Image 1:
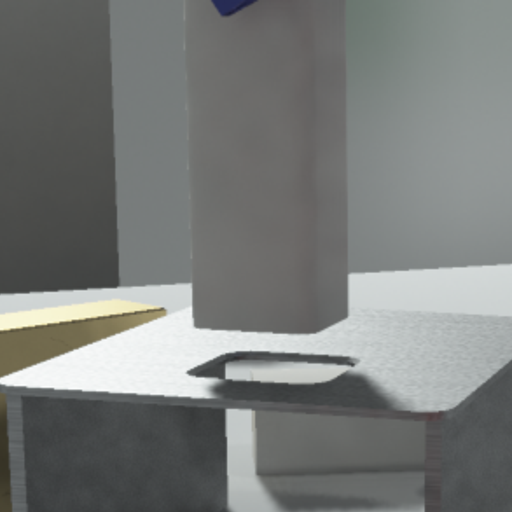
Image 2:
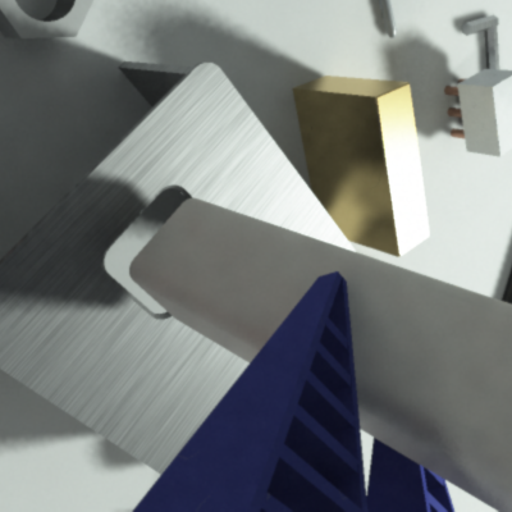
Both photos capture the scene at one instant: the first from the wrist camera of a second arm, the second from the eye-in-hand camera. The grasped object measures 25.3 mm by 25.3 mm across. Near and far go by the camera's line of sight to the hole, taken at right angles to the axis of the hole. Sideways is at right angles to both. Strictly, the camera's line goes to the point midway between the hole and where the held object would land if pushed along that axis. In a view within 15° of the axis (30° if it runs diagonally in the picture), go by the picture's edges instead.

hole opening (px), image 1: (275, 366)
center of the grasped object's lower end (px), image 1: (272, 321)
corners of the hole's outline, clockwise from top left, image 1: (182, 375), (235, 350), (362, 358), (319, 383)
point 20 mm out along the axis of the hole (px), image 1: (273, 267)
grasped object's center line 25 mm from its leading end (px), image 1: (270, 195)
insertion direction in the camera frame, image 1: [-0.03, 0.97, 0.22]
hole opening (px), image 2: (168, 252)
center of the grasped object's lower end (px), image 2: (188, 260)
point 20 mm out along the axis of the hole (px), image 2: (210, 272)
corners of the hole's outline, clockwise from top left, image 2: (172, 181), (229, 243), (165, 322), (97, 263)
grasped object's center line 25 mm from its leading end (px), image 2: (246, 286)
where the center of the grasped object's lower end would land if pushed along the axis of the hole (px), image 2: (170, 251)
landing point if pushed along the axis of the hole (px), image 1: (273, 366)

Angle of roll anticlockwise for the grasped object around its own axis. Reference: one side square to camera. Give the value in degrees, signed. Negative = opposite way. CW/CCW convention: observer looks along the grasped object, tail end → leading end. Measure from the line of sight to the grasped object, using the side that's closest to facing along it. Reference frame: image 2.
-15.9
